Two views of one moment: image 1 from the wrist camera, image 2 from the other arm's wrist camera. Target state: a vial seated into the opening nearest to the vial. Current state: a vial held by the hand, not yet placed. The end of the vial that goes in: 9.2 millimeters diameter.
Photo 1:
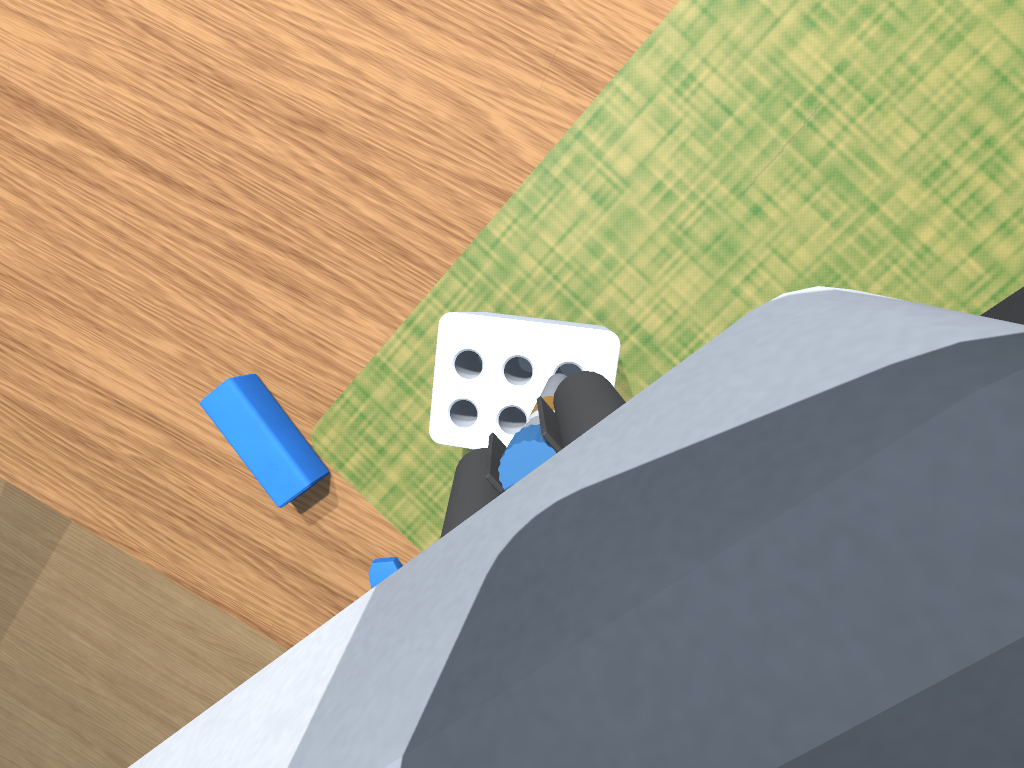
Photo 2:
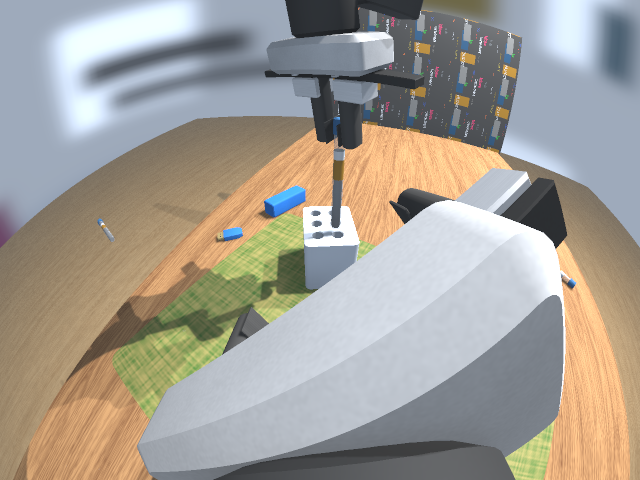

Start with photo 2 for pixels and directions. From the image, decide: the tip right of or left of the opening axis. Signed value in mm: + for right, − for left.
-2.7

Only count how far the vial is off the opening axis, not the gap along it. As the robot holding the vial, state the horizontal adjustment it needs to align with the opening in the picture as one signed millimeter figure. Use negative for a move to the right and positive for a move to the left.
-2.7 mm

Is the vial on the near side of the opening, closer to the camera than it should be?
No

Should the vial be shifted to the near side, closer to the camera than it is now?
Yes
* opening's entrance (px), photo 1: (569, 378)
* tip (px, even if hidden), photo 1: (559, 385)
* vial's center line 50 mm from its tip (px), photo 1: (550, 411)
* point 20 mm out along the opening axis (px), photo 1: (567, 385)
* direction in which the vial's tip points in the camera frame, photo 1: [0.13, -0.14, 0.98]
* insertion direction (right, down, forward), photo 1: [0.13, -0.14, 0.98]
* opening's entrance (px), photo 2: (337, 234)
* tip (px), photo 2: (335, 226)
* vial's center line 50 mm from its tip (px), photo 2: (337, 180)
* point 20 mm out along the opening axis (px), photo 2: (338, 217)
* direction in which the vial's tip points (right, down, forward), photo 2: [0.00, 0.76, 0.64]
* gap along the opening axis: 6.9 mm
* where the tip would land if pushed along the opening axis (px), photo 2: (335, 232)
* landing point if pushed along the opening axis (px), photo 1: (559, 383)

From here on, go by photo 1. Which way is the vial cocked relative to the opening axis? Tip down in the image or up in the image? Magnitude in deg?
0.0 degrees
